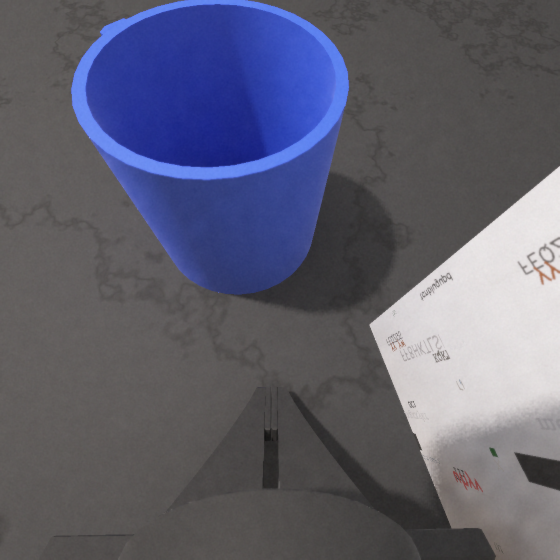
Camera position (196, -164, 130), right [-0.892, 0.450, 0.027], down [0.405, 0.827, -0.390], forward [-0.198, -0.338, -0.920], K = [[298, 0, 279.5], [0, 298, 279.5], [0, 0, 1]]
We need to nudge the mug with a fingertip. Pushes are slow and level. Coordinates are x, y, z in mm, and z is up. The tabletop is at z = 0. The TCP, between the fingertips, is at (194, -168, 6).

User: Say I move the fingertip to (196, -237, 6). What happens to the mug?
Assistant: It slides, and turns clockwise by about 10° (seen from above).

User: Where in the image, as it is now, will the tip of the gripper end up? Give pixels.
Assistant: (201, 254)

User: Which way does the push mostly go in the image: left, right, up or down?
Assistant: up
